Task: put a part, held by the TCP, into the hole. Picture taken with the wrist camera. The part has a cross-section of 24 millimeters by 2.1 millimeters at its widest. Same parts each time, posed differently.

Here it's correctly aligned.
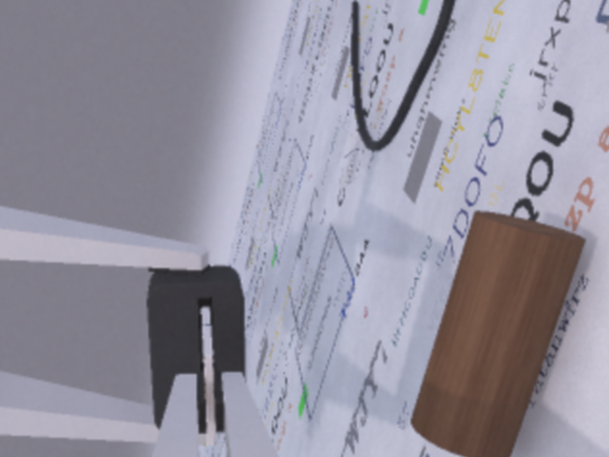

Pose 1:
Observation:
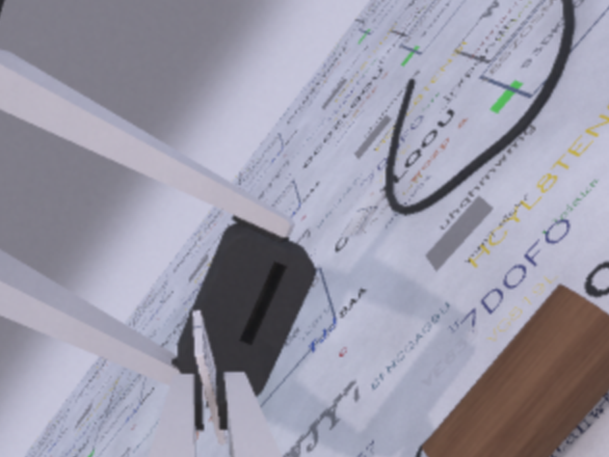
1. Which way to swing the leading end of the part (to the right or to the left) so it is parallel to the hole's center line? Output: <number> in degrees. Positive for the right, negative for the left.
0

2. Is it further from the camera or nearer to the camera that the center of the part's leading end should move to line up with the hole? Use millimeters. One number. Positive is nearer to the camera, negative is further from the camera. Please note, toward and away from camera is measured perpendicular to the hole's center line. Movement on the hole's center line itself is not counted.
6.3

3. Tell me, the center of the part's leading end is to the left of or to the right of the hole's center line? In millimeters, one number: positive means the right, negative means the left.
-18.0

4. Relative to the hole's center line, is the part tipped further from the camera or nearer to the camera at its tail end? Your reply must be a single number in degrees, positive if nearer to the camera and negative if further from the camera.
0

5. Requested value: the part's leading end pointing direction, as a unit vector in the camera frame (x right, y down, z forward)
[-0.01, -0.28, 0.96]

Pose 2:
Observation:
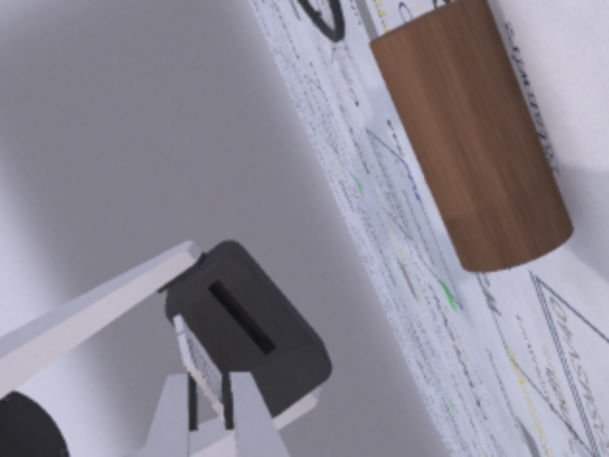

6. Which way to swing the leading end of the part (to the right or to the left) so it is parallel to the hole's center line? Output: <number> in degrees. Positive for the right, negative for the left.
6

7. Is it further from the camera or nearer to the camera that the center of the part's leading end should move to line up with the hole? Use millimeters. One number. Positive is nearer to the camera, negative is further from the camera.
7.9

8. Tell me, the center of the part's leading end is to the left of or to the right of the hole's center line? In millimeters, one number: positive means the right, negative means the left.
-12.3

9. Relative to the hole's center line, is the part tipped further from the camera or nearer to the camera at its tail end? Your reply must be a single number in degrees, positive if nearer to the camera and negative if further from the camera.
-1

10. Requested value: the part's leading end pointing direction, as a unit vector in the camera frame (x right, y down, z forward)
[-0.10, -0.29, 0.95]

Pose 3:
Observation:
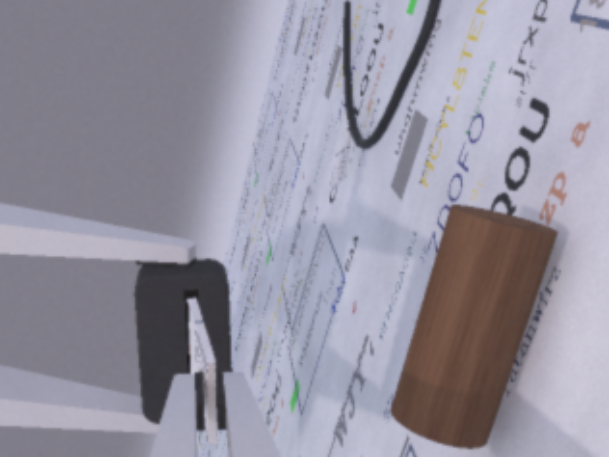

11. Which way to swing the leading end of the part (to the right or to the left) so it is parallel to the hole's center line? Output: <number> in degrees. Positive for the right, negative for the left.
8

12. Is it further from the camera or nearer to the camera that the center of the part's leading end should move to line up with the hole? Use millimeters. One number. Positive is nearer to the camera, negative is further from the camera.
-3.4

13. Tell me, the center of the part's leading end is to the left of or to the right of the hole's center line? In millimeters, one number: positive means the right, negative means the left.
0.1

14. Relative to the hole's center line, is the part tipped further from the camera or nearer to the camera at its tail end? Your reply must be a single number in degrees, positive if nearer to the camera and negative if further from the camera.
-8

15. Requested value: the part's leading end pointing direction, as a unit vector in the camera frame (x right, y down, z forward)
[-0.14, -0.43, 0.89]

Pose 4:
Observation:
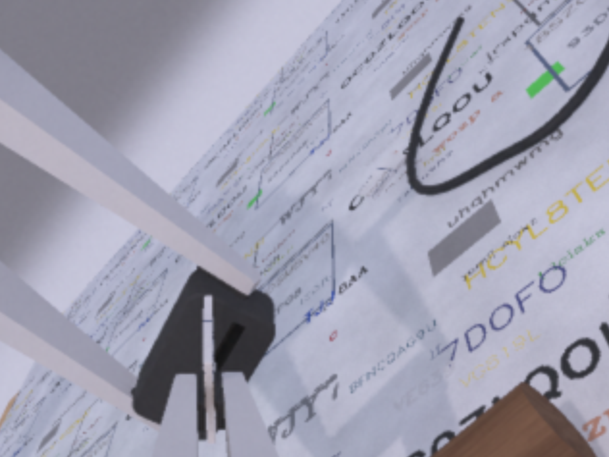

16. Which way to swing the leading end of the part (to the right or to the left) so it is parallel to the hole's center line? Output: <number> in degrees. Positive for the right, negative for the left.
3

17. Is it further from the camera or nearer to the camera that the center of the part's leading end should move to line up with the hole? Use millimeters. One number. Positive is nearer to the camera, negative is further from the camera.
-9.8

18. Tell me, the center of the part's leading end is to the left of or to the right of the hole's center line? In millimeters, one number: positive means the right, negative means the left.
-3.3

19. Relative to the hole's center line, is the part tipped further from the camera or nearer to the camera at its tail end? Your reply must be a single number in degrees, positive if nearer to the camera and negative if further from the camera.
0

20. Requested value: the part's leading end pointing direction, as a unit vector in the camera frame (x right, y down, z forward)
[0.02, -0.46, 0.89]
